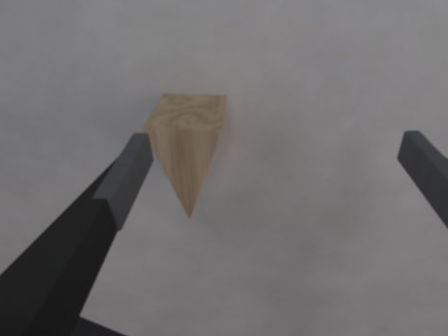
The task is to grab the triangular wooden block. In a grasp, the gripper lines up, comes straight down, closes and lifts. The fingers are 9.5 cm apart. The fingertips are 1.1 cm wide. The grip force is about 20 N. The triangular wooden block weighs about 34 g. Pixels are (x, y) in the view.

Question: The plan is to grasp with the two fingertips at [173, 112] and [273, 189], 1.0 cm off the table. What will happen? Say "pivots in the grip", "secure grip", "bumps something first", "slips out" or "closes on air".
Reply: bumps something first
